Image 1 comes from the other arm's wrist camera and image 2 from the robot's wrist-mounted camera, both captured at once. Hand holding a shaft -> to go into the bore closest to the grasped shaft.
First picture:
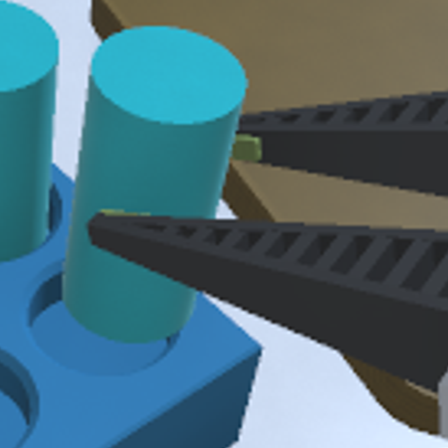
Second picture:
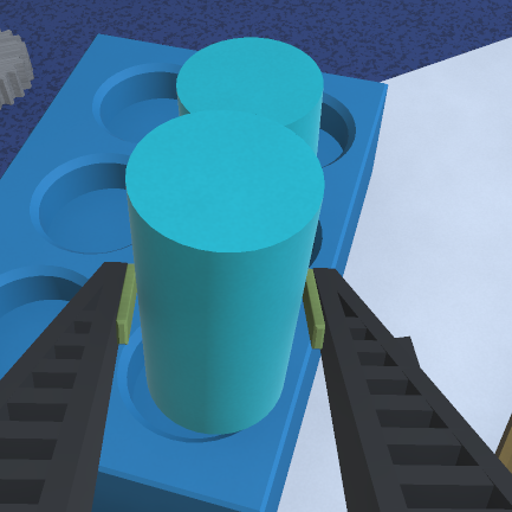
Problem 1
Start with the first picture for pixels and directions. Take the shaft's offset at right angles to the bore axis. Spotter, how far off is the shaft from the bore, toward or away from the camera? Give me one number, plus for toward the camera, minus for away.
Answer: -2.0 mm

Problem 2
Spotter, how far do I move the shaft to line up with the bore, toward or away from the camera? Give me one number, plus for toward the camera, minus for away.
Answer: +2.0 mm

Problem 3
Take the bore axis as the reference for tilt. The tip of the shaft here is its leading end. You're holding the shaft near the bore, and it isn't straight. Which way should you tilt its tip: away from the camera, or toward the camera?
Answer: away

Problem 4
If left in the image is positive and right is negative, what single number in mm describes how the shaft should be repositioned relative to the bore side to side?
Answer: +5.8 mm

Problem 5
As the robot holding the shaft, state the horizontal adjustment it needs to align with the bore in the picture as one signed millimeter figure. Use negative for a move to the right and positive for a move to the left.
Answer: +5.8 mm

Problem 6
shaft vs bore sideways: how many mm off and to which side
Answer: 5.8 mm, right

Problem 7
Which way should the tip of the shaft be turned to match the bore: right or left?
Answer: Right
